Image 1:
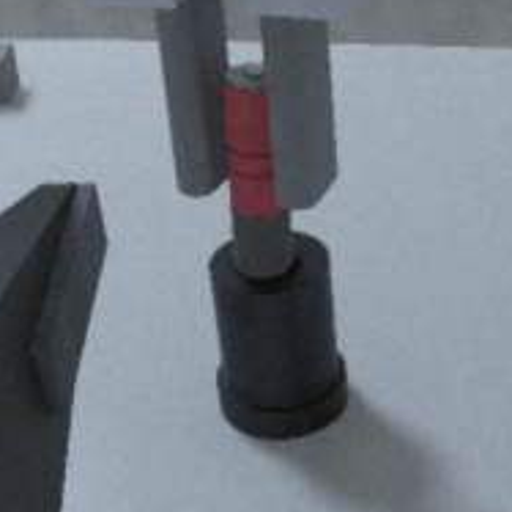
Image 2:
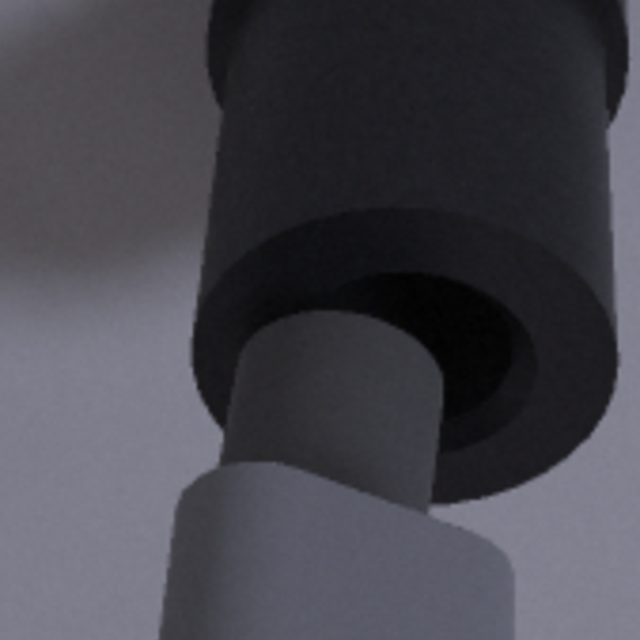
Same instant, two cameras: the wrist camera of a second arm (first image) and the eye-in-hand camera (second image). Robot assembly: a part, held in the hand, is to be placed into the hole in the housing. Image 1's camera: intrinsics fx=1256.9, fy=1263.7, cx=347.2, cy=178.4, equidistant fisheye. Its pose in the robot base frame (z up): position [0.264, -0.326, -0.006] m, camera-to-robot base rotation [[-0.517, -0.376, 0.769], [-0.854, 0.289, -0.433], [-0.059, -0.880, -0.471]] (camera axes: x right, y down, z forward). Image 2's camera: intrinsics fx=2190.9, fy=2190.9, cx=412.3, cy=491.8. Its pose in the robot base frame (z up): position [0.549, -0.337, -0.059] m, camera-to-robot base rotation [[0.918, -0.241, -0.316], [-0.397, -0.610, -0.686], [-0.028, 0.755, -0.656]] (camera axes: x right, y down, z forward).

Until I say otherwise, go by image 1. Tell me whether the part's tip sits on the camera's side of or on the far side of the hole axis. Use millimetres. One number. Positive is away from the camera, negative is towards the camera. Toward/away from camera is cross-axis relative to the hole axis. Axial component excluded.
-4.3
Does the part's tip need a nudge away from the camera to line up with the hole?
yes
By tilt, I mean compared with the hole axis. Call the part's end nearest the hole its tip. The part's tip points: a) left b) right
a
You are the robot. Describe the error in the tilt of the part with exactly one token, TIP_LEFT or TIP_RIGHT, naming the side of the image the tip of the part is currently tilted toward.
TIP_LEFT
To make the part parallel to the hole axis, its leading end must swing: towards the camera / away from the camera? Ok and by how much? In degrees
4° towards
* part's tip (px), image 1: (263, 261)
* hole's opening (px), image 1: (269, 260)
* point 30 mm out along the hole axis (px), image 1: (257, 150)
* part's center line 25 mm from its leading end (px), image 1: (259, 172)
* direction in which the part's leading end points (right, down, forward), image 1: [0.00, 0.85, 0.53]
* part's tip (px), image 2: (341, 377)
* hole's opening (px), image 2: (404, 368)
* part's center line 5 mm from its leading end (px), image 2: (332, 433)
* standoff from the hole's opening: 2.5 mm
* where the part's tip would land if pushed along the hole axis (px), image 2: (343, 351)
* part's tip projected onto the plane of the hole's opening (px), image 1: (264, 270)
